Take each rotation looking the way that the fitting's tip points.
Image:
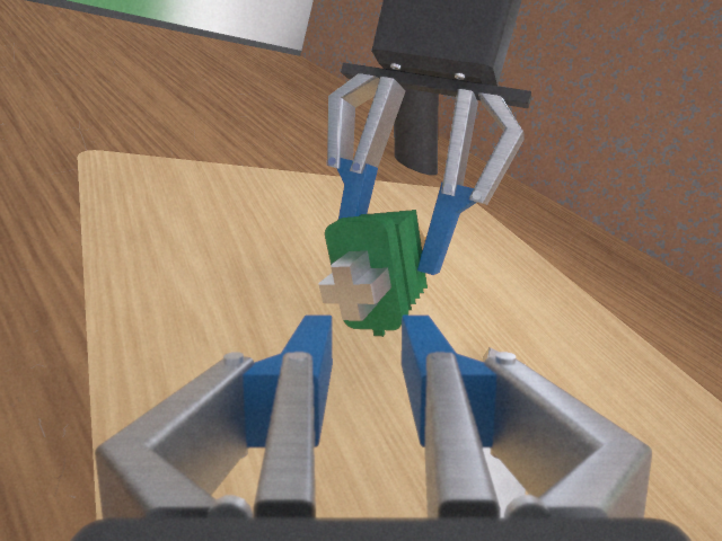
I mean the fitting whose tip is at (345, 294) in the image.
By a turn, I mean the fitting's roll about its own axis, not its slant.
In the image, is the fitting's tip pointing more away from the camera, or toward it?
Toward
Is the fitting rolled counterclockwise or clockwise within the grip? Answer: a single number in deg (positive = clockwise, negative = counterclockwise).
19
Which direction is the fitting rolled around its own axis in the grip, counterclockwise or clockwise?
Clockwise
